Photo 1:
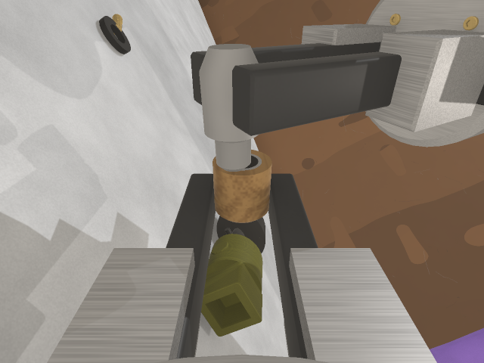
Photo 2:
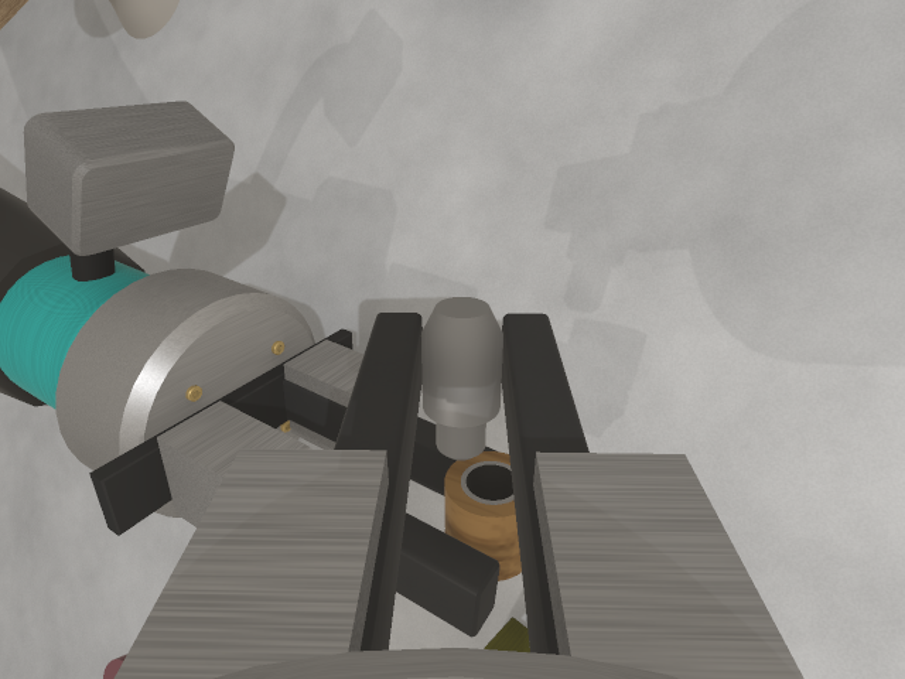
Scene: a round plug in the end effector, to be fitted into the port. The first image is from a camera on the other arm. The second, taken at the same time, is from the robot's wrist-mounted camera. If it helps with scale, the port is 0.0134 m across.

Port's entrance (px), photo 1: [242, 161]

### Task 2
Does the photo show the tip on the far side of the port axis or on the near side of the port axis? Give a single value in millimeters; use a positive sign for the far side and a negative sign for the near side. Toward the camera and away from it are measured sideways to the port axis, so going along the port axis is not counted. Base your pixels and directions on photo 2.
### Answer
8

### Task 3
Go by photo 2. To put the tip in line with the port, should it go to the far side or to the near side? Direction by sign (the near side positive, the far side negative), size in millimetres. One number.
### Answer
8
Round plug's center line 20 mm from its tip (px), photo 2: [461, 384]
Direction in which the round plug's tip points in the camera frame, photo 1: [0.02, 0.86, 0.52]
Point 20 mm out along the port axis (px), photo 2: [494, 417]
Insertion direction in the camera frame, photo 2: [0.00, 0.88, 0.47]
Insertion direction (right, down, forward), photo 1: [-0.01, 0.86, 0.51]
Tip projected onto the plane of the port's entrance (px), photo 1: [234, 174]
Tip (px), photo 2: [460, 449]
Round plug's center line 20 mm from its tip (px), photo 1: [232, 113]
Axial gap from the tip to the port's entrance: 4 mm

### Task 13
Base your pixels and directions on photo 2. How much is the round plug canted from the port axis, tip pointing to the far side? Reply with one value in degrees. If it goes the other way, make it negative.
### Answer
-2

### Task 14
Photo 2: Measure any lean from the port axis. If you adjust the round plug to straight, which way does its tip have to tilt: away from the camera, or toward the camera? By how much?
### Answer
Away from the camera, 2 degrees
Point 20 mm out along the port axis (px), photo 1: [242, 113]
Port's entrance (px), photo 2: [492, 481]
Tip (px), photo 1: [233, 165]
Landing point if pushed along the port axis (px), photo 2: [460, 460]
